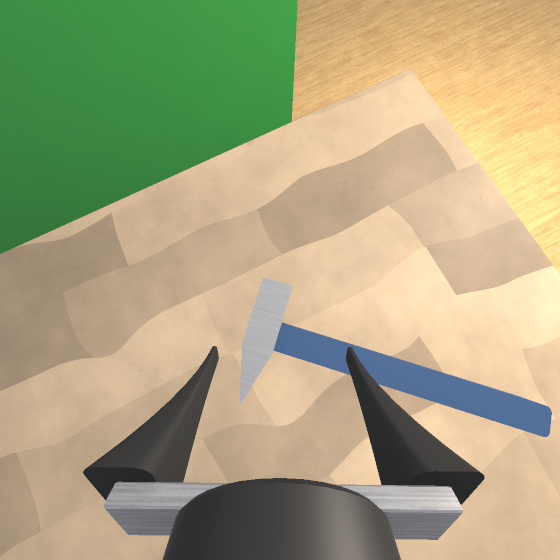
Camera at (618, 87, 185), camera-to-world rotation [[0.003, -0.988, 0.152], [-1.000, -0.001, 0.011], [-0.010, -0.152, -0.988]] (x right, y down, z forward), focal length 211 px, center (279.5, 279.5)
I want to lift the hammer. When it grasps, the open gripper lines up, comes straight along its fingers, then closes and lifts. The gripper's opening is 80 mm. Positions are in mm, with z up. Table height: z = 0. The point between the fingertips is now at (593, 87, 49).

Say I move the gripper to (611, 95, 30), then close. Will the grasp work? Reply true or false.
false
